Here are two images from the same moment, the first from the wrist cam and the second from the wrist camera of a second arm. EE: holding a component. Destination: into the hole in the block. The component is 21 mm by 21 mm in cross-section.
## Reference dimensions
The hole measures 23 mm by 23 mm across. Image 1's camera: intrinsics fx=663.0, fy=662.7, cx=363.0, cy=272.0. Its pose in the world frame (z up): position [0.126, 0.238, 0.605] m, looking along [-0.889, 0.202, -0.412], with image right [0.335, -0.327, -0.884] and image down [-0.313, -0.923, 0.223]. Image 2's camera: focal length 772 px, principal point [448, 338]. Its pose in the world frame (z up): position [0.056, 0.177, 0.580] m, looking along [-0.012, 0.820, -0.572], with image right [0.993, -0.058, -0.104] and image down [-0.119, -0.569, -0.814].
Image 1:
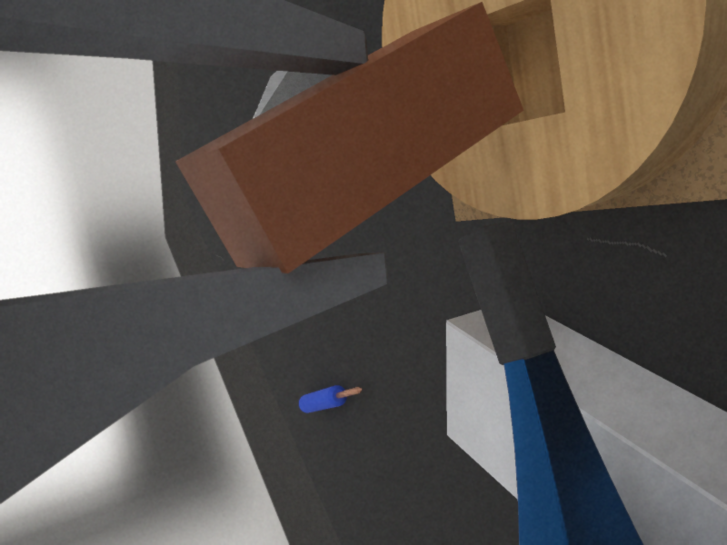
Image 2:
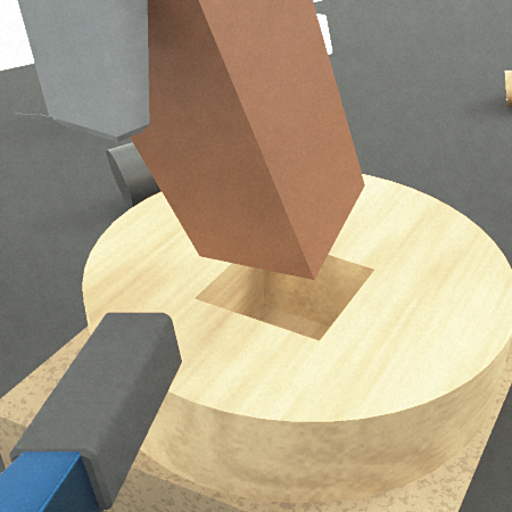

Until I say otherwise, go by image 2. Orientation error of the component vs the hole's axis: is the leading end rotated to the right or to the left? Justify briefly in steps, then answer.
Leading end at [283, 220]
30 mm back along its center line: [218, 66]
If it were straight, that would be at [285, 38]
The difference has a component of 64.9 px to the left
At about 7.5 px/mm, that's 64.9 / 7.5 = 8.7 mm
Its rear end leans asin(8.7 / 30) = 17° that way, so its leading end points to the right
Answer: Right
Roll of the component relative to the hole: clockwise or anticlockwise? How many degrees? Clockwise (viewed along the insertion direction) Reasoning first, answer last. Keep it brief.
Across its leading end, its midline runs from [229, 210] to [340, 230]
Matched to the hole, that would run from [229, 210] to [340, 230]
So it's rolled about 0°
Answer: 0°
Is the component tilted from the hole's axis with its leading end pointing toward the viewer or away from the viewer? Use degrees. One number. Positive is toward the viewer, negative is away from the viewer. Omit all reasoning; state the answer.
-14
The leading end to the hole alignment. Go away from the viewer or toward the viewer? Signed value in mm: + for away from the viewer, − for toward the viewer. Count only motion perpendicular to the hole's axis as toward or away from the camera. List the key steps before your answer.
Image 2: leading end at [283, 220], hole at [289, 283]
Image 1: leading end at [465, 69], hole at [509, 66]
Let g be the gap along the axis, d the offset away from image 2's camera, and s the offset to the right in image 2
s ≈ -1.0 mm
In image 2 it looks 10.4 mm out along the axis: 0.8 g + 0.59 d = 10.4
In image 1 it looks 0.0 mm across the axis (down is positive): -0.79 d - 0.62 s = 0.0
Solving: g = 12.4 mm, d = 0.8 mm
Answer: -0.8
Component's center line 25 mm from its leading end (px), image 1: [373, 125]
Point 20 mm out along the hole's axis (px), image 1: [444, 70]
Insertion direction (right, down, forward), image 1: [0.74, -0.23, 0.63]
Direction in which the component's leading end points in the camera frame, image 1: [0.73, -0.54, 0.42]
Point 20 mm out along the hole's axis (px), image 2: [290, 182]
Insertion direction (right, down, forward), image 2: [-0.14, 0.76, 0.63]
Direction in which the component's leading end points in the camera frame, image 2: [0.12, 0.56, 0.82]
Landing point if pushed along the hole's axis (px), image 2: [283, 280]
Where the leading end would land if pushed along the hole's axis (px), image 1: [504, 66]
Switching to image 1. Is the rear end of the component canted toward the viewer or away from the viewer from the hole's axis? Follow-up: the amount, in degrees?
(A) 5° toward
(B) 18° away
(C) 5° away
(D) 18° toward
C
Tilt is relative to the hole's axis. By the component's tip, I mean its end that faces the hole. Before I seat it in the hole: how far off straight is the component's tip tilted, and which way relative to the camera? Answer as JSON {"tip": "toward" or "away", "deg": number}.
{"tip": "toward", "deg": 5}
